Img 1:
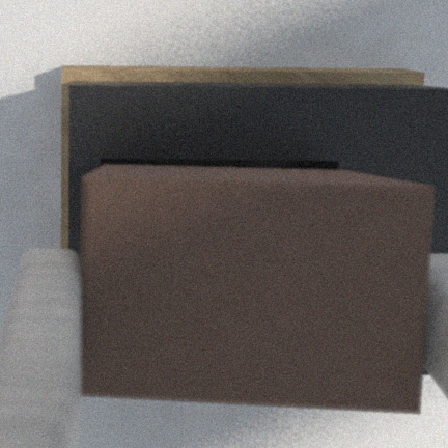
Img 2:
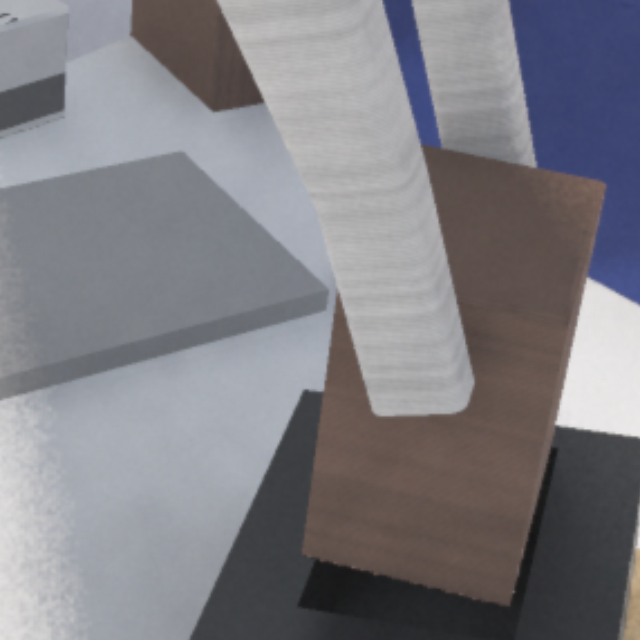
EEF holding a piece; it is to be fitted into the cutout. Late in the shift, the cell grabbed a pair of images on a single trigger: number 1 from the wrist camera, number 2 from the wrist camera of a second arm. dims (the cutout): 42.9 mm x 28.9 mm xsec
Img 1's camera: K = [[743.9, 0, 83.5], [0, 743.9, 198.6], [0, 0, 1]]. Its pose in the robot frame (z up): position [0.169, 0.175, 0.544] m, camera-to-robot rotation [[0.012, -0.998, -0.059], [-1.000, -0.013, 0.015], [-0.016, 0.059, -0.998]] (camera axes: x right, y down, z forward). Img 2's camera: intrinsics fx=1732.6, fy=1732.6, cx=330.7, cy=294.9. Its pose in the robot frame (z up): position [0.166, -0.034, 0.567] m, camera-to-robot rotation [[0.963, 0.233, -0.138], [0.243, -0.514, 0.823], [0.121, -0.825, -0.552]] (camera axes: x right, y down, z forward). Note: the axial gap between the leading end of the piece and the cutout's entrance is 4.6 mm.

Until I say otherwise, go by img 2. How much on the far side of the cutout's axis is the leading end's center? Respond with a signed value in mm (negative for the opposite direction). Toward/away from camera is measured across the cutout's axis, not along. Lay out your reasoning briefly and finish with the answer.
Img 2: leading end at [434, 496], cutout at [435, 522]
Img 1: leading end at [219, 244], cutout at [215, 237]
Let g be the gap along the axis, d the offset away from img 2's camera, and s the offset to the right in img 2
s ≈ -0.2 mm
In img 2 it looks 3.6 mm out along the axis: 0.77 g + 0.63 d = 3.6
In img 1 it looks -0.1 mm across the axis (right is positive): -0.91 d + 0.42 s = -0.1
Solving: g = 4.7 mm, d = 0.0 mm
So: 0.0
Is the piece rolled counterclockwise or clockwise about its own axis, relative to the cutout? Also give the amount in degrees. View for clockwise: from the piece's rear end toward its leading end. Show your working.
Across its leading end, its midline runs from [345, 475] to [526, 518]
Matched to the cutout, that would run from [344, 475] to [526, 518]
So it's rolled about 0°
So: 0 degrees
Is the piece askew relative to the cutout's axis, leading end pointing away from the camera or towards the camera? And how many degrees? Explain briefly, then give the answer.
If it were straight, the piece would be seen about 51° from end-on
It's seen about 55° from end-on
Its rear end leans 55 - 51 = 4° away from the camera, so its leading end points towards the camera
So: 4 degrees towards
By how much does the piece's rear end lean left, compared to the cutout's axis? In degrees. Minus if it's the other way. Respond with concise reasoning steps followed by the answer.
Leading end at [434, 496]
30 mm back along its center line: [467, 310]
If it were straight, that would be at [441, 314]
The difference has a component of 26.1 px right
At about 7.7 px/mm, that's 26.1 / 7.7 = 3.4 mm
Its rear end leans asin(3.4 / 30) = 7° that way, so its leading end points left
So: -7
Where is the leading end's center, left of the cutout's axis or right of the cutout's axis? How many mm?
0.2 mm left
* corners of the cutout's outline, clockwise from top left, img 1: [99, 157], [338, 160], [327, 314], [97, 310]
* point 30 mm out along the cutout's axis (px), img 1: [248, 286]
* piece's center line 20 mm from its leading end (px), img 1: [231, 263]
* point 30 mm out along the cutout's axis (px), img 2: [442, 344]
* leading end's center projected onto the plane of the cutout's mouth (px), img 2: [433, 522]
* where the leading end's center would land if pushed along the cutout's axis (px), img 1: [215, 238]
